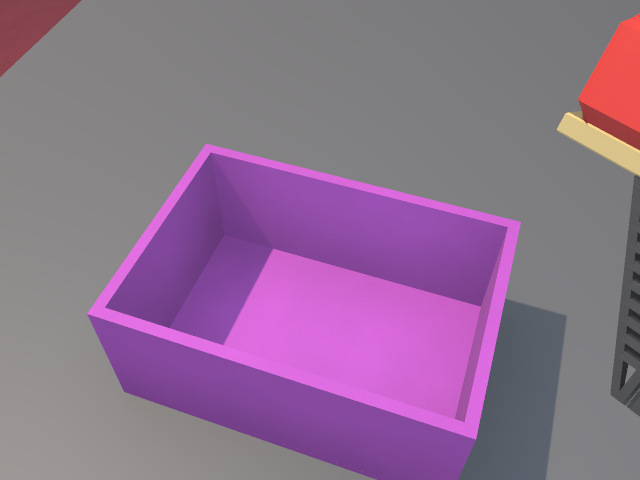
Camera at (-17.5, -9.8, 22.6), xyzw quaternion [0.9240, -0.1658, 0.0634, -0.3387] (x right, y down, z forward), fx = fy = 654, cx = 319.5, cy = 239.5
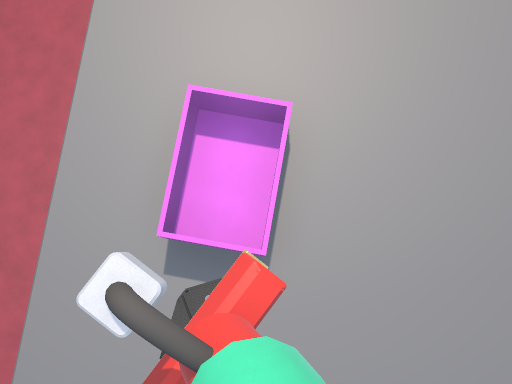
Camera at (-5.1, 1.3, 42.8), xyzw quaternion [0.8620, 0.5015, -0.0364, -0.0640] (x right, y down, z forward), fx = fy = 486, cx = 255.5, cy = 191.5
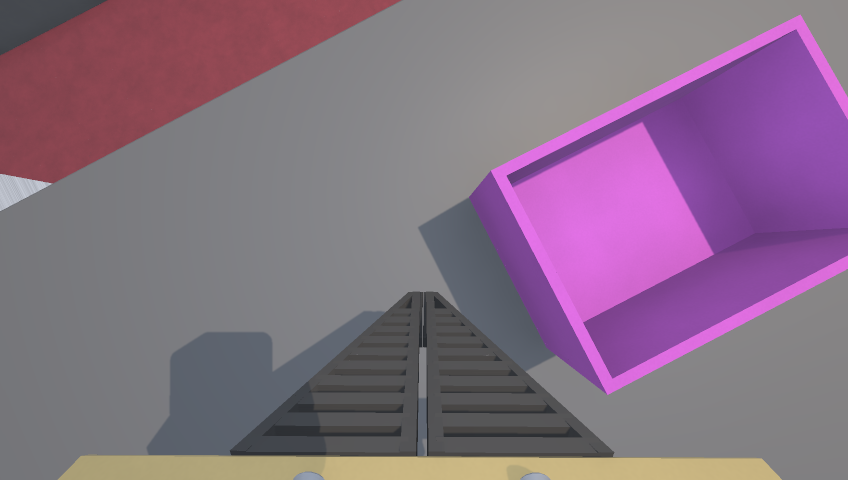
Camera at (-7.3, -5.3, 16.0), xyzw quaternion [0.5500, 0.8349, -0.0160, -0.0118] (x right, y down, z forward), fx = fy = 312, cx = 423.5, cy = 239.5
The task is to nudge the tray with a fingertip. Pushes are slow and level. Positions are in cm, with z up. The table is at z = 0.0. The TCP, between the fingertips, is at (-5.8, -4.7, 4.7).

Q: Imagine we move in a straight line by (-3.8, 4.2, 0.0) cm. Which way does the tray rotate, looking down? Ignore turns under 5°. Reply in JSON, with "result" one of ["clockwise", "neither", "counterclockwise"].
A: {"result": "neither"}

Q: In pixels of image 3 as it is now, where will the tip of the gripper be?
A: (571, 245)

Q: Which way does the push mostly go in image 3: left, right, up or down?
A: right

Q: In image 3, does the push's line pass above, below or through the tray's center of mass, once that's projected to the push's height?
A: Through it

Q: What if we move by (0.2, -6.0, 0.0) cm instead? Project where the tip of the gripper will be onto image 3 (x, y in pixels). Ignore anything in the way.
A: (268, 237)

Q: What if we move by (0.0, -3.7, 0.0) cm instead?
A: (329, 255)

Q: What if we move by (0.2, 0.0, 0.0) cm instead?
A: (421, 300)

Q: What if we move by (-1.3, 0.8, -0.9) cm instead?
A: (456, 271)
